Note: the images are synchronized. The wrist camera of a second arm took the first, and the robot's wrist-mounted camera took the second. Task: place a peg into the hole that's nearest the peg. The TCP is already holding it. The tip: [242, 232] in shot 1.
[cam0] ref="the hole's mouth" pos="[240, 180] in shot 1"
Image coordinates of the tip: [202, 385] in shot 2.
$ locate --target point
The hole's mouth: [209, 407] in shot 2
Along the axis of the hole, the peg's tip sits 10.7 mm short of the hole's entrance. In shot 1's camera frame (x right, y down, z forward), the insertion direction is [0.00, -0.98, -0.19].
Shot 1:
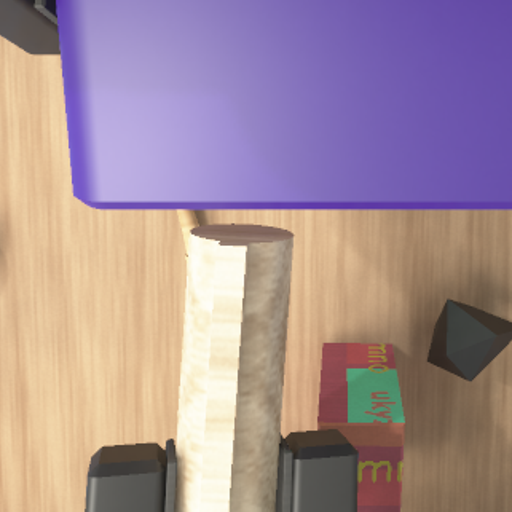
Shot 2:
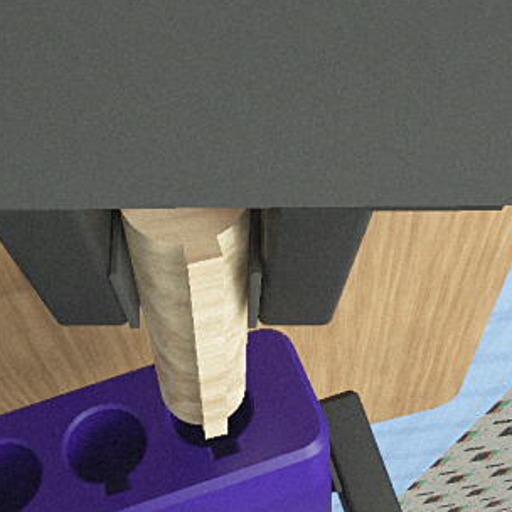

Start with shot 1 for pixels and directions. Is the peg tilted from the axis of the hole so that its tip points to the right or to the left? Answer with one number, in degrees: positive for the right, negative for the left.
6.1
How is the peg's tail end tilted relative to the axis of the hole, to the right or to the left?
left
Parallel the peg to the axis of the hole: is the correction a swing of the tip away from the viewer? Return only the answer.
no
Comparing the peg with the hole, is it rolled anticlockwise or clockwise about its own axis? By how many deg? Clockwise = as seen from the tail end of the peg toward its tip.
3.0 deg clockwise
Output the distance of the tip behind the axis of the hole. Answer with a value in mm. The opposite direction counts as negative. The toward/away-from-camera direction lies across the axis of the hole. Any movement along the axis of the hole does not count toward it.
0.2
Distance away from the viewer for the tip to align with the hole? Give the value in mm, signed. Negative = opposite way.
-0.2
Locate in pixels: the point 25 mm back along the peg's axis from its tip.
[234, 358]
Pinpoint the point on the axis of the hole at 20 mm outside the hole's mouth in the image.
[244, 277]
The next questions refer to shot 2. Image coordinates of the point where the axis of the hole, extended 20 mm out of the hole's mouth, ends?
[196, 364]
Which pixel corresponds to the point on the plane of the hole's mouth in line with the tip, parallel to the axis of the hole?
[209, 407]
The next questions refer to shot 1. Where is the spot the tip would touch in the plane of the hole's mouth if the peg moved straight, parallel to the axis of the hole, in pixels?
[240, 180]
